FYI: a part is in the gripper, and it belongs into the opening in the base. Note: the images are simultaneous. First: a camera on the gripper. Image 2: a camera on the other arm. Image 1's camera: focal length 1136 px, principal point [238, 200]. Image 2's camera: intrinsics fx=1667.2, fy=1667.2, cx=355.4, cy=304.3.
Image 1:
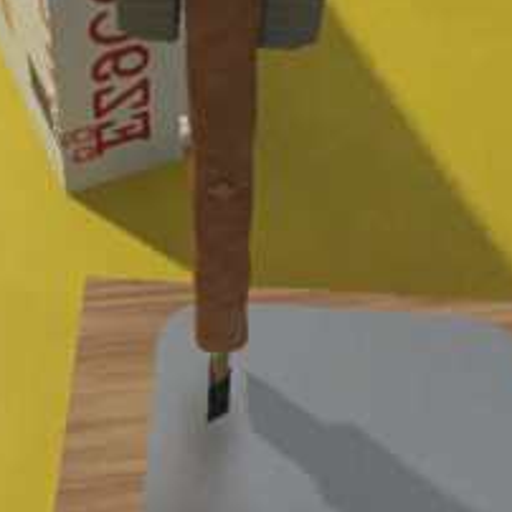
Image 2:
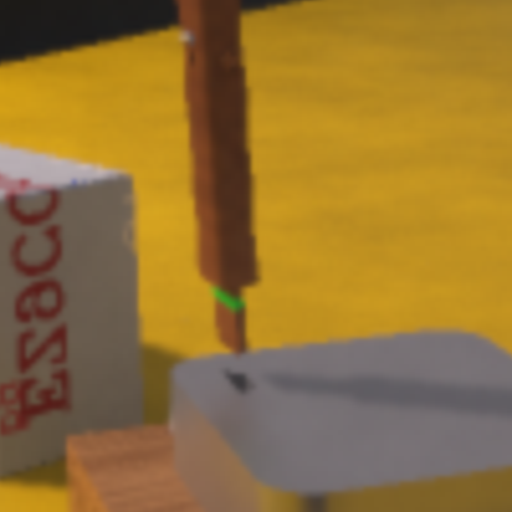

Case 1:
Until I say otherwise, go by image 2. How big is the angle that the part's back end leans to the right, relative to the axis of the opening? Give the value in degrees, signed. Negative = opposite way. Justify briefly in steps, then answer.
Bottom at [234, 347]
30 mm back along its center line: [218, 137]
If it were straight, that would be at [228, 136]
The difference has a component of 9.8 px to the left
At about 7.41 px/mm, that's 9.8 / 7.41 = 1.3 mm
Its back end leans asin(1.3 / 30) = 2° that way, so its bottom points to the right
Answer: -2
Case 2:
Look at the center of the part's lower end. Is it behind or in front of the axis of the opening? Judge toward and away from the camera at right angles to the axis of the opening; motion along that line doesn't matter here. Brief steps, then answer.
Image 2: bottom at [234, 347], opening at [241, 381]
Image 1: bottom at [219, 355], opening at [219, 388]
Let g be the gap along the axis, d the offset away from image 2's camera, and s the offset to the right in image 2
s ≈ -0.9 mm
In image 2 it looks 4.8 mm out along the axis: 0.95 g + 0.32 d = 4.8
In image 1 it looks 4.1 mm out along the axis: 0.47 g + 0.86 d - 0.2 s = 4.1
Solving: g = 4.3 mm, d = 2.2 mm
Answer: behind
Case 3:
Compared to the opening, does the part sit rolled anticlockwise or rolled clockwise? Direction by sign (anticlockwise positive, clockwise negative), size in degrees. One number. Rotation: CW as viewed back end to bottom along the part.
5
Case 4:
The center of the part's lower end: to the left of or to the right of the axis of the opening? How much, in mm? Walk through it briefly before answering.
Bottom at [234, 347], opening at [241, 381]
Gap along the axis ≈ 4.4 mm
Pushed straight in, it lands at [234, 376]
Its miss has a component of 6.4 px to the left
Scale that way ≈ 7.13 px/mm
Offset = 6.4 / 7.13 = 0.9 mm
Answer: 0.9 mm left
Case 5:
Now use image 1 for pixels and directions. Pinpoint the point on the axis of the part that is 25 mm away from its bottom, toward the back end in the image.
[220, 241]
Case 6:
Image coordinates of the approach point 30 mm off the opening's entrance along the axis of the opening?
[232, 256]
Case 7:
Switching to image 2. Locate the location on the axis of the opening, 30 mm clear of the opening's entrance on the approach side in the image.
[236, 171]
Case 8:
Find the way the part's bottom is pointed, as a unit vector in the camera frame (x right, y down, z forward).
[0.05, 0.95, 0.30]
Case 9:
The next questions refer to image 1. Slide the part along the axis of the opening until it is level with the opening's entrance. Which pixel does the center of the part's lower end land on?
[218, 372]
